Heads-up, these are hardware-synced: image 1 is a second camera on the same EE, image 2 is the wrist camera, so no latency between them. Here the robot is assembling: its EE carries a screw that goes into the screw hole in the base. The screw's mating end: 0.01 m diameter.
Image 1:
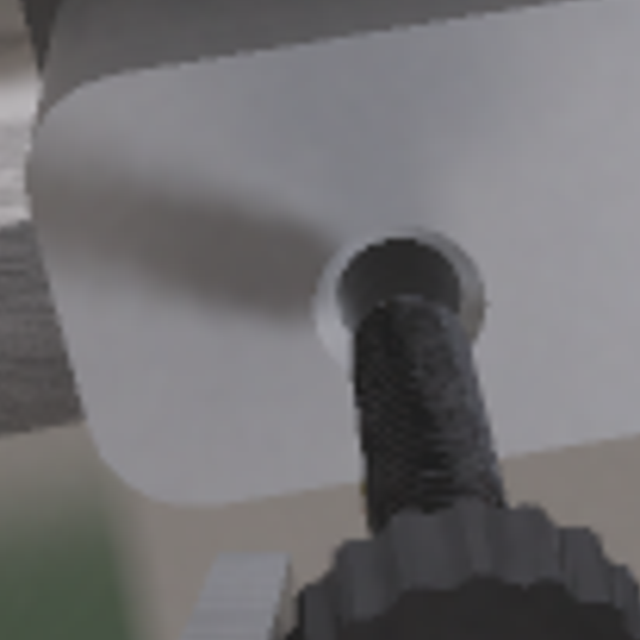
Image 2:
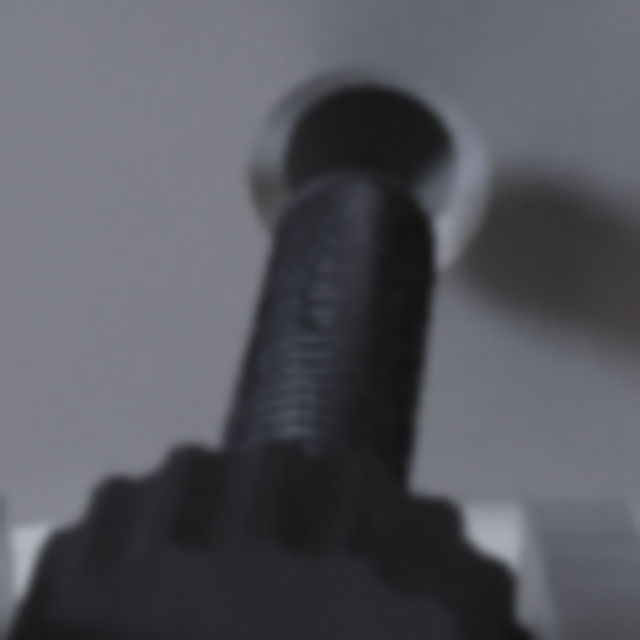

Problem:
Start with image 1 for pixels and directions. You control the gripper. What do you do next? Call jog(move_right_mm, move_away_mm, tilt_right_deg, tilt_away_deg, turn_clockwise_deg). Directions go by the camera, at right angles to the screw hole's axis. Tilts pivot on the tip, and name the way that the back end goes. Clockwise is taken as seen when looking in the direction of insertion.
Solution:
jog(0.0, 0.3, 0, 0, 0)
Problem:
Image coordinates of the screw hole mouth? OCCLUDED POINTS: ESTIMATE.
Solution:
(400, 307)
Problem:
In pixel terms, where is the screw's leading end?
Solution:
(408, 348)
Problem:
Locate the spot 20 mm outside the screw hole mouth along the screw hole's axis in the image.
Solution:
(421, 422)
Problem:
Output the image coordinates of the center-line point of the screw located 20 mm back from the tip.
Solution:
(432, 474)
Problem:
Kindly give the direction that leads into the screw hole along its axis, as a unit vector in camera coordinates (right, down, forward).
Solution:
[-0.11, -0.57, 0.82]
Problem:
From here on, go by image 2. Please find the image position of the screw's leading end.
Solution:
(356, 245)
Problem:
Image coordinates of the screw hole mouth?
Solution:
(368, 179)
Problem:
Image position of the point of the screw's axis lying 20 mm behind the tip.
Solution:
(324, 413)
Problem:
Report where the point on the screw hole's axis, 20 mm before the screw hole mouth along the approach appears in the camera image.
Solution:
(338, 333)
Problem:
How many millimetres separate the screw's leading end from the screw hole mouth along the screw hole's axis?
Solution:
8.4 mm
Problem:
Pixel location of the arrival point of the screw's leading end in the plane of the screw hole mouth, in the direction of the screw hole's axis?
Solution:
(368, 184)
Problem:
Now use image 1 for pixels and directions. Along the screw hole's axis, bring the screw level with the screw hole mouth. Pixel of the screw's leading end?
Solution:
(400, 303)
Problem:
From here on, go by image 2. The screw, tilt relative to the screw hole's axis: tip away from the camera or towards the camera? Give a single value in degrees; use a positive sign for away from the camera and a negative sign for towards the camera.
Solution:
0
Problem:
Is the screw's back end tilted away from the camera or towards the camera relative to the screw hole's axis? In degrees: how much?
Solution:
0°
